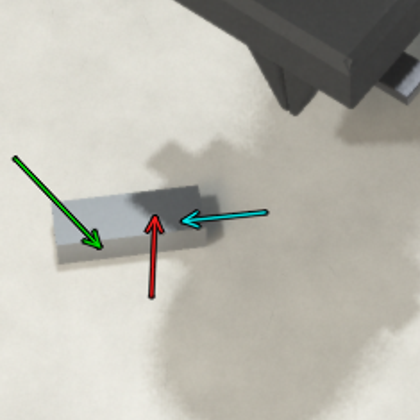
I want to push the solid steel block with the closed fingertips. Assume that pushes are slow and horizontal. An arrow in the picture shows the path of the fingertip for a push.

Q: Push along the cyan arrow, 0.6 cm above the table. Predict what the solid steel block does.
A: It slides along with almost no turn.
